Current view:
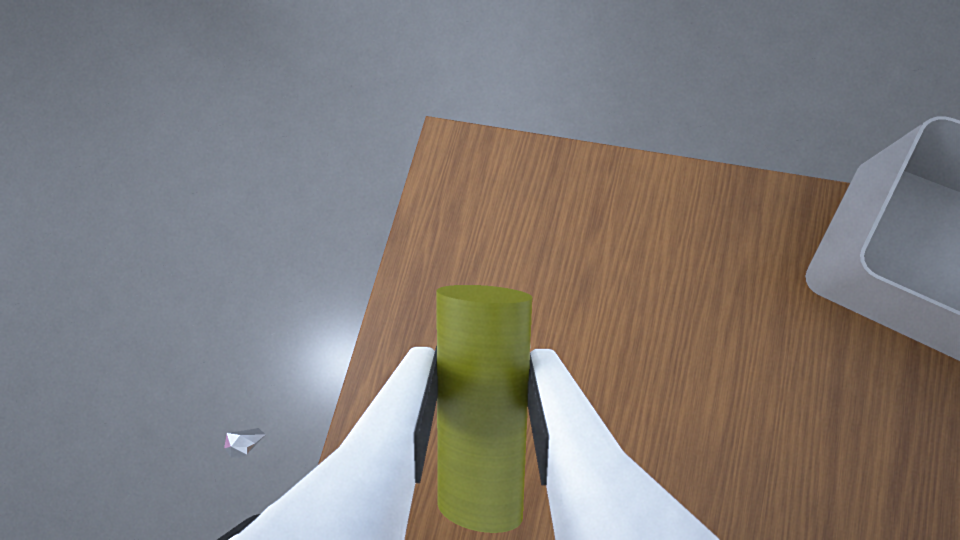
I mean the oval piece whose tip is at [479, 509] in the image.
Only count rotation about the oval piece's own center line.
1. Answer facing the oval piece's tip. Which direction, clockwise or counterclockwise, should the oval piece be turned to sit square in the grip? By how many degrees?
19° clockwise

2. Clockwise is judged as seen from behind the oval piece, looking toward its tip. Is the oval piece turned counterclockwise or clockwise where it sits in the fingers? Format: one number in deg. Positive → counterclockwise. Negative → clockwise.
-19
